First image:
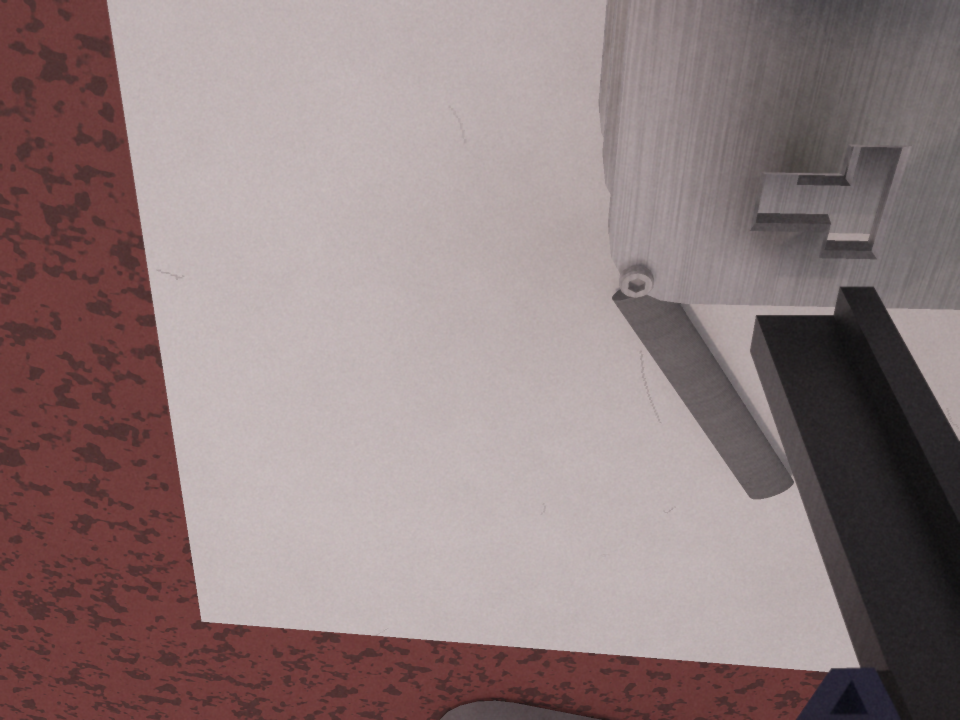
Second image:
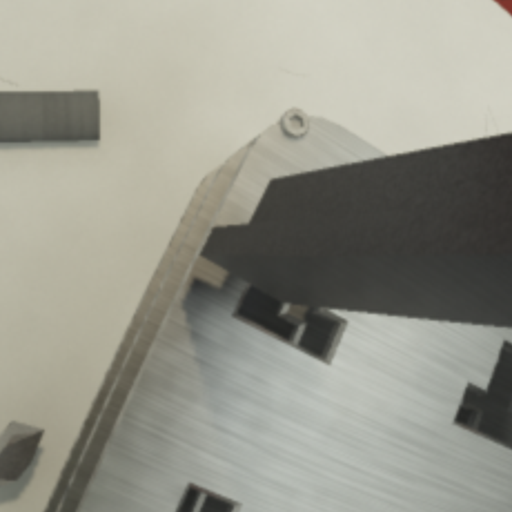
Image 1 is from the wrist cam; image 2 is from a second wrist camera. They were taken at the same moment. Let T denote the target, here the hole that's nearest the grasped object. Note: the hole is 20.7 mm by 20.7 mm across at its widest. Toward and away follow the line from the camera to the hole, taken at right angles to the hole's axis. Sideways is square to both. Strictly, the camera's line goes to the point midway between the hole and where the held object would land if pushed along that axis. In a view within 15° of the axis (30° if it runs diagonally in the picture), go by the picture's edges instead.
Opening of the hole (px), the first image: (824, 203)
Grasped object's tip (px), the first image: (806, 330)
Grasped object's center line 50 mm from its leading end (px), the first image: (899, 544)
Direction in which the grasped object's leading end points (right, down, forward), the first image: [0.00, -0.58, 0.82]
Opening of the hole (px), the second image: (304, 290)
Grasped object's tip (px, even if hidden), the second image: (262, 234)
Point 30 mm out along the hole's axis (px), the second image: (375, 279)
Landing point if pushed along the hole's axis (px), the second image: (239, 242)
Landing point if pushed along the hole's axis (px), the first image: (792, 279)
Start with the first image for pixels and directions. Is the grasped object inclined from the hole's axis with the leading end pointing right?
No
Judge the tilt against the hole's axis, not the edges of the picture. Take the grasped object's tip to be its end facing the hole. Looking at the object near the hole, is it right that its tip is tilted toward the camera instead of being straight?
No
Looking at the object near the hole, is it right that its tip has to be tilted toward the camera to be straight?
Yes
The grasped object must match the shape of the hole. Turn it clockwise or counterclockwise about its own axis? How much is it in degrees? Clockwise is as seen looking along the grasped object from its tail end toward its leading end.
0.0 degrees
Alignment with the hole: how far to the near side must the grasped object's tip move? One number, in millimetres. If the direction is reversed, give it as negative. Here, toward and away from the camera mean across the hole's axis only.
13.9
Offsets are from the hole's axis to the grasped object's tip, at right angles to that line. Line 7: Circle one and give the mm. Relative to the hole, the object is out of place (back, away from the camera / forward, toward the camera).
Back, away from the camera, 13.9 mm
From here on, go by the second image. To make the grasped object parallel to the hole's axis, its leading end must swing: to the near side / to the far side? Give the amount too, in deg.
Far side, 4.8 degrees
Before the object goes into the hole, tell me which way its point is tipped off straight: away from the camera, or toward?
Toward
